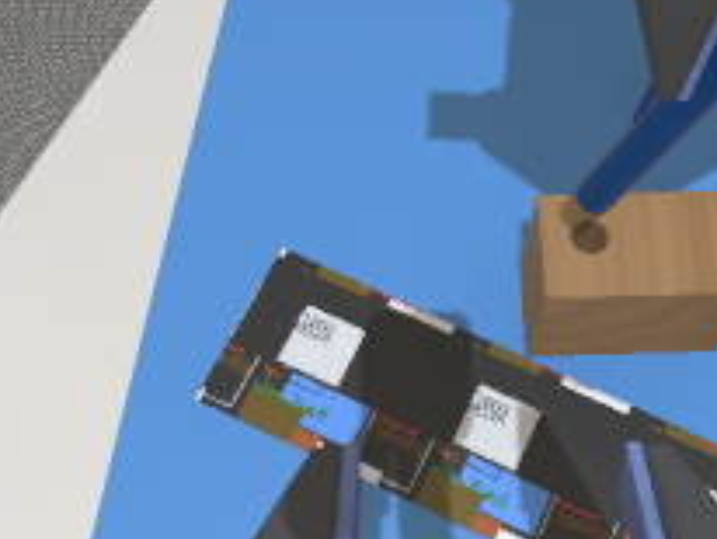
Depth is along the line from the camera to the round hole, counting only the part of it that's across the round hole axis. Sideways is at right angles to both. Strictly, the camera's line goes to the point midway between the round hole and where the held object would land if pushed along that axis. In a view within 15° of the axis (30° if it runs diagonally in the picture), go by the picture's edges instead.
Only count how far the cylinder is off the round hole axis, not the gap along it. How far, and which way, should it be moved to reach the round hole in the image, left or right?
2 mm right
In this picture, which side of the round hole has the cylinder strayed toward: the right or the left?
It has strayed toward the left.
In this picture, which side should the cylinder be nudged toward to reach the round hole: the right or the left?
It should be nudged toward the right.
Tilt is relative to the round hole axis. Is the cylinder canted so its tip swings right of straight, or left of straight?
Left
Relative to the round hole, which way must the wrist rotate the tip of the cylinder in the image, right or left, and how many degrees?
Right, 13 degrees
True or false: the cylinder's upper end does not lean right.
false
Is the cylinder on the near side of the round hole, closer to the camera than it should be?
Yes
